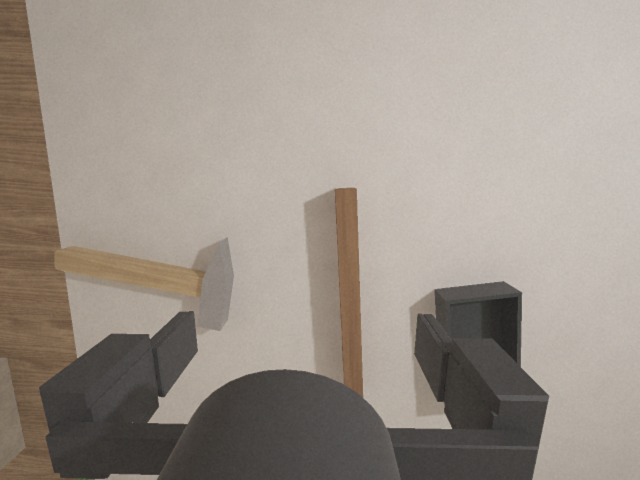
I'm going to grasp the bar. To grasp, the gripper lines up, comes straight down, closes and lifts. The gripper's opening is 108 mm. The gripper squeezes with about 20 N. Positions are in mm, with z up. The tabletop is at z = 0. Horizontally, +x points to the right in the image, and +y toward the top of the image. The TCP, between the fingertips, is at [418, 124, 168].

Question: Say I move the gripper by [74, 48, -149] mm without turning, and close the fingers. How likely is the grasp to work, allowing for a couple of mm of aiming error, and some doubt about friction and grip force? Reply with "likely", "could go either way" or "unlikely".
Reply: could go either way
